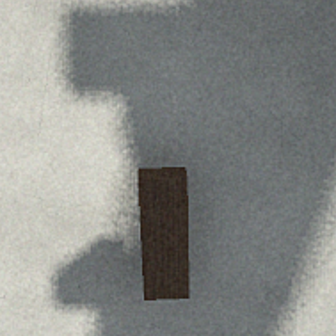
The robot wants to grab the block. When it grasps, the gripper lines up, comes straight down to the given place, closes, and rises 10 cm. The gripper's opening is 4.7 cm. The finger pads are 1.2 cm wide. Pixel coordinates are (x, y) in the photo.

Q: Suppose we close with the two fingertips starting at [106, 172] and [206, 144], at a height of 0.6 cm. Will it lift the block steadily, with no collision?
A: No.
